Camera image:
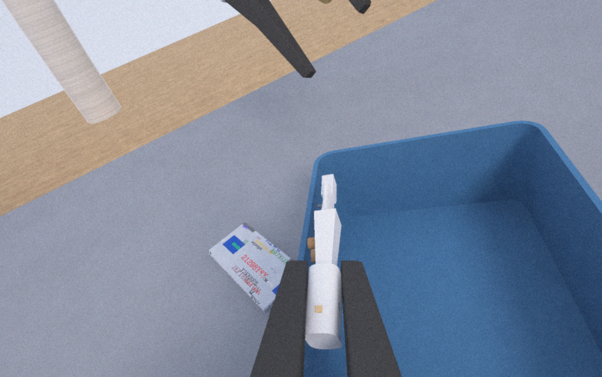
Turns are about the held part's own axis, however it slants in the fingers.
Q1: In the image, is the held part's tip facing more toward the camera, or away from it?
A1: away
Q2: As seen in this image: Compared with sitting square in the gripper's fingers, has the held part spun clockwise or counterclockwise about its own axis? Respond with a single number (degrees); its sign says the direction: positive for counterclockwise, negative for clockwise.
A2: 14
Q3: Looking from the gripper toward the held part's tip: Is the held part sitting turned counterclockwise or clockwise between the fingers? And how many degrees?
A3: 14° counterclockwise
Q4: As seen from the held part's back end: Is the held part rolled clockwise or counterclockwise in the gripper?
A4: counterclockwise
